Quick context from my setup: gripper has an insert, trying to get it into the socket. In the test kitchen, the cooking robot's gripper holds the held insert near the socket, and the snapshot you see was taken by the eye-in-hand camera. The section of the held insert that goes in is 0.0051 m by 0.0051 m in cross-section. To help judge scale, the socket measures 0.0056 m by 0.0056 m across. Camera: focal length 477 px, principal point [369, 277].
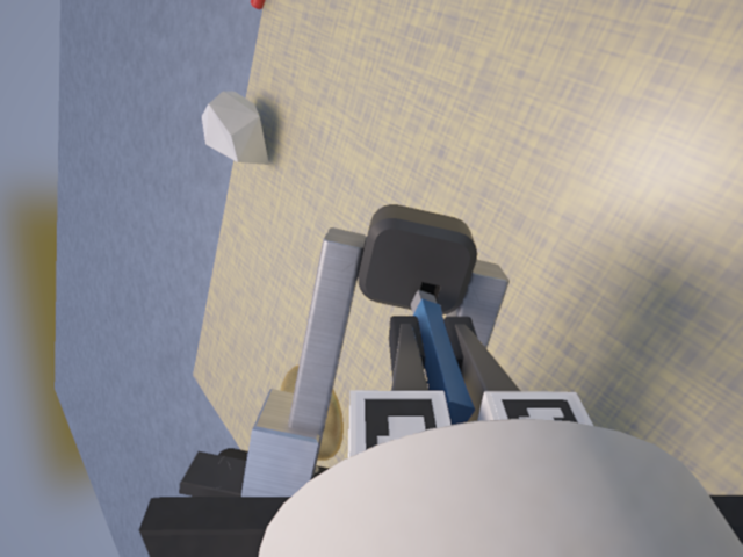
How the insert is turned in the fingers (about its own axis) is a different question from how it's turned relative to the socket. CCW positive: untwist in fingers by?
+20°
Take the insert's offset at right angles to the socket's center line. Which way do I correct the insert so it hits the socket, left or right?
right
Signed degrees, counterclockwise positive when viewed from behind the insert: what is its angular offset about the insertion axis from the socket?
-11
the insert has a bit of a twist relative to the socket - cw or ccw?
cw
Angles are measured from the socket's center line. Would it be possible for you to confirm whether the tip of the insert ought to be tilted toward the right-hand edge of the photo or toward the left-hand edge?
It ought to be tilted toward the right-hand edge.
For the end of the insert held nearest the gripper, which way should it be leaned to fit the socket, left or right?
left
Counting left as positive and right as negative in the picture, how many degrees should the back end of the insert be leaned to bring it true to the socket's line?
6°
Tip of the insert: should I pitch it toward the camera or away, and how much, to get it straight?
Away, 2°
